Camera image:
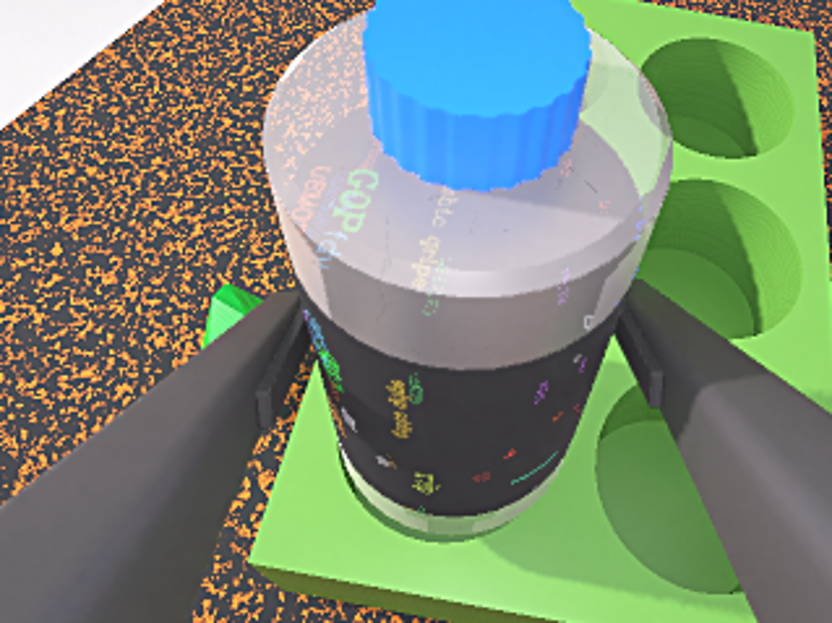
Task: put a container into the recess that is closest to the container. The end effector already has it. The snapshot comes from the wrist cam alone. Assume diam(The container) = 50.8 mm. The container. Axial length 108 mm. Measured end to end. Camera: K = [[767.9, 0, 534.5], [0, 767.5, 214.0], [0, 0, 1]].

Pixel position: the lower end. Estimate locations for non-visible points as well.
(456, 417)
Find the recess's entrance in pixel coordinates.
(449, 425)
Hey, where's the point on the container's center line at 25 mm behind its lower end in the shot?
(459, 367)
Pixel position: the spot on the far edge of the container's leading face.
(457, 324)
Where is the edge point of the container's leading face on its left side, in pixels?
(349, 418)
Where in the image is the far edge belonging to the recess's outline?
(451, 325)
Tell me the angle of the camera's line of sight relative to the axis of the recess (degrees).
18
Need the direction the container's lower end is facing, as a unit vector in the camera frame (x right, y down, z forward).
[-0.10, 0.60, 0.79]
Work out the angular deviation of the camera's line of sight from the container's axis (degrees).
22
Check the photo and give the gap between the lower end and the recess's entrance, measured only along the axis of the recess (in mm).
12.7
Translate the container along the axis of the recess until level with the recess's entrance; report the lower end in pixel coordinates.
(456, 435)
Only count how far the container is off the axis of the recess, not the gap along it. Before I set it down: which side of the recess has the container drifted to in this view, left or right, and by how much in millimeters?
Right, 1.6 millimeters
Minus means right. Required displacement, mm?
1.6 mm
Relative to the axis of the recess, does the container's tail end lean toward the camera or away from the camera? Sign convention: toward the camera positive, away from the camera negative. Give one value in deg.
-4
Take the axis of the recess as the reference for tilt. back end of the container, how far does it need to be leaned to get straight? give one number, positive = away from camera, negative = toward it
-4°
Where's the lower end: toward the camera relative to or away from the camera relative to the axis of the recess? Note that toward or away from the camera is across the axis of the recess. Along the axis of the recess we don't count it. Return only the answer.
toward
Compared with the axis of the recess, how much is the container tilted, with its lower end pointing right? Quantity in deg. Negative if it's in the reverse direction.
-1
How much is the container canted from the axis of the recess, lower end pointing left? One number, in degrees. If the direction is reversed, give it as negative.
1
